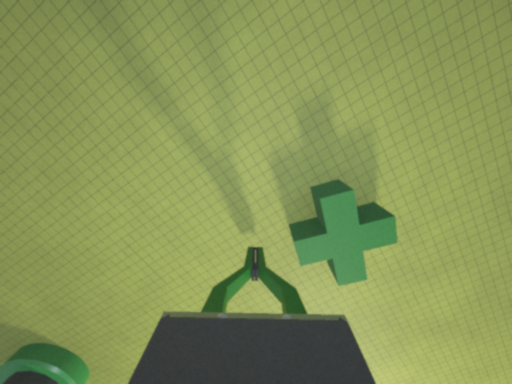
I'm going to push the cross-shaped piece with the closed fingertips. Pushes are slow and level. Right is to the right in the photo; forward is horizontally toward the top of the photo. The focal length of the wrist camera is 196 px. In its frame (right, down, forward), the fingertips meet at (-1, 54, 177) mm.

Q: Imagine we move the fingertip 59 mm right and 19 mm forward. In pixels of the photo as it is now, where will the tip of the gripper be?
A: (323, 233)

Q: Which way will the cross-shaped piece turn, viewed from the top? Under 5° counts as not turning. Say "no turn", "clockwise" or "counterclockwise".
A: no turn

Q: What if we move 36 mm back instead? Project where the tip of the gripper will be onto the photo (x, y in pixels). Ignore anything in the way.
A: (255, 283)
